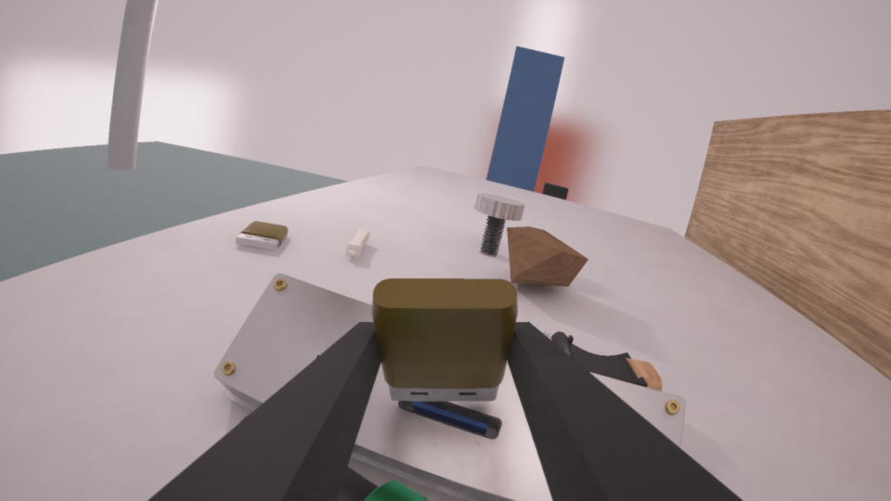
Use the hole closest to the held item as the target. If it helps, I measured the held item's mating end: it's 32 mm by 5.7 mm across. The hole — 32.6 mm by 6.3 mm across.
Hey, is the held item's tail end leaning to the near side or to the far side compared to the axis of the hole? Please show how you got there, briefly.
If it were straight, the held item would be seen about 20° from end-on
It's seen about 27° from end-on
Its tail end leans 27 - 20 = 7° to the far side, so its tip points to the near side
Answer: far side
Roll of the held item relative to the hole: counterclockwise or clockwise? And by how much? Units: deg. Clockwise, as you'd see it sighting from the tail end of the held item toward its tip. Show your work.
Across its tip, its midline runs from [391, 392] to [495, 393]
Matched to the hole, that would run from [395, 377] to [493, 409]
So it's rolled about 20° counterclockwise
Answer: counterclockwise, 20 deg
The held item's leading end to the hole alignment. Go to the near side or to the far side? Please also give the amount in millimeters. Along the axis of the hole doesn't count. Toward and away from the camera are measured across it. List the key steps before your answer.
Tip at [443, 393], hole at [449, 413]
Gap along the axis ≈ 9.3 mm
Pushed straight in, it lands at [443, 403]
Its miss has a component of 10.6 px to the far side
Scale that way ≈ 2.9 px/mm
Offset = 10.6 / 2.9 = 3.7 mm
Answer: near side, 3.7 mm
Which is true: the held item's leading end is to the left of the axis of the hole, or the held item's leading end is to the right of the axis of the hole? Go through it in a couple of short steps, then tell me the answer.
Tip at [443, 393], hole at [449, 413]
Gap along the axis ≈ 9.3 mm
Pushed straight in, it lands at [443, 403]
Its miss has a component of 5.7 px left
Scale that way ≈ 3.12 px/mm
Offset = 5.7 / 3.12 = 1.8 mm
Answer: left
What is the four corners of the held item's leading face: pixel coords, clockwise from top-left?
[391, 384], [495, 385], [496, 401], [390, 401]
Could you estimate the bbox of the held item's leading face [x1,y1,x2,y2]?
[390, 384, 496, 401]
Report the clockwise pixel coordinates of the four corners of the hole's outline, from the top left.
[406, 389], [501, 420], [495, 438], [398, 405]
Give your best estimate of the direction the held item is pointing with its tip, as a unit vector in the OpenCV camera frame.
[-0.01, 0.70, 0.71]
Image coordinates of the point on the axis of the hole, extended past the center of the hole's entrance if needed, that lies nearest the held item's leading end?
[449, 404]
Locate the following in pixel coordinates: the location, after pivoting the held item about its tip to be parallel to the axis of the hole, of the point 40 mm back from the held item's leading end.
[441, 333]
